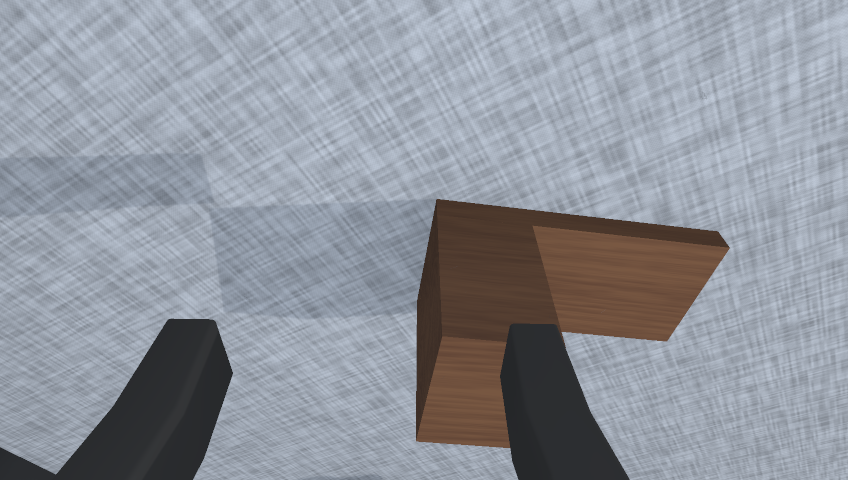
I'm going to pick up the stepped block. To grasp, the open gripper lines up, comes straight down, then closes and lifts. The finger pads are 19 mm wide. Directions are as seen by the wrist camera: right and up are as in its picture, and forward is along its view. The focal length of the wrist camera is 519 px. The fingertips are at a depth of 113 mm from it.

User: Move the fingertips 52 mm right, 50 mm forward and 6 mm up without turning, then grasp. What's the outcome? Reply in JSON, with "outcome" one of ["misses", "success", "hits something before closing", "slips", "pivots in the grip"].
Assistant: {"outcome": "hits something before closing"}
